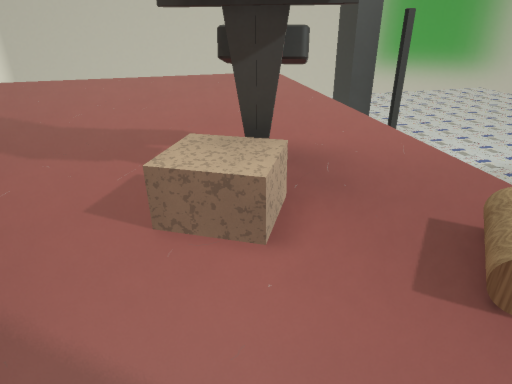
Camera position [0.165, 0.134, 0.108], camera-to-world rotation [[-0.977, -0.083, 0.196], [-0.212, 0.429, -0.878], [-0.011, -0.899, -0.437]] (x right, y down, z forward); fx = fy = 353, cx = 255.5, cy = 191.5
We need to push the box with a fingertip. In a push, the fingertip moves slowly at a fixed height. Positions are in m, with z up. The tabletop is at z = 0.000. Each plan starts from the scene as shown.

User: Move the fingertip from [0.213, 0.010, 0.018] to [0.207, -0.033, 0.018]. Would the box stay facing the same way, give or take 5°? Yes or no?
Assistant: No

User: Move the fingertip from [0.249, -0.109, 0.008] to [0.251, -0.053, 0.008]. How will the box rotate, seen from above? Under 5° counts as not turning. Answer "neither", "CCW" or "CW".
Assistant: CCW

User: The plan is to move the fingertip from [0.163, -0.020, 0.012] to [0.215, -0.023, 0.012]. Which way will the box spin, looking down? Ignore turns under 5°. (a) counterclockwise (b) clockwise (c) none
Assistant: b

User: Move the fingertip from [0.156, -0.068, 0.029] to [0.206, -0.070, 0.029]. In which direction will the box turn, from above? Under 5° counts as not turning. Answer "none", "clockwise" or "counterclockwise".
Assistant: counterclockwise

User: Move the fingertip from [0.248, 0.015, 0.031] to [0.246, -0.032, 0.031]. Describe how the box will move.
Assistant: It slides, and turns clockwise by about 10° (seen from above).

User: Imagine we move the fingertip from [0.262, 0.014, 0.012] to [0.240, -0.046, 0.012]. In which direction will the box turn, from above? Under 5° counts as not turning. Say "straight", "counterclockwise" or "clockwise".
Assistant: clockwise

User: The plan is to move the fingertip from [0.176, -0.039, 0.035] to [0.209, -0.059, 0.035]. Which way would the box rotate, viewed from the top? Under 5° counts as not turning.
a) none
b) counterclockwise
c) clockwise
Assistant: b

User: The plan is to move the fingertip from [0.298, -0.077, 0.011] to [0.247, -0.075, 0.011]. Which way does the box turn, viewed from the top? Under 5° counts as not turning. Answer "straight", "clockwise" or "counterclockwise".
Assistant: clockwise

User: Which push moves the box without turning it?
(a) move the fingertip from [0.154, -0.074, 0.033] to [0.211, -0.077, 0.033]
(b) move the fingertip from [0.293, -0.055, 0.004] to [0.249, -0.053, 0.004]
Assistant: (b)
